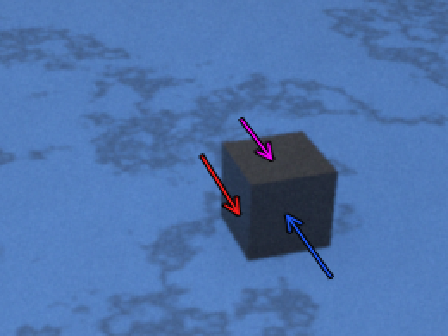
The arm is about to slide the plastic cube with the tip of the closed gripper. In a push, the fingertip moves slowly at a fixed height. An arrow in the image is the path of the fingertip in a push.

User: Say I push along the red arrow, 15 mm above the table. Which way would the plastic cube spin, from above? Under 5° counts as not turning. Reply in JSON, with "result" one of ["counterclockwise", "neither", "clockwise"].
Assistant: {"result": "counterclockwise"}
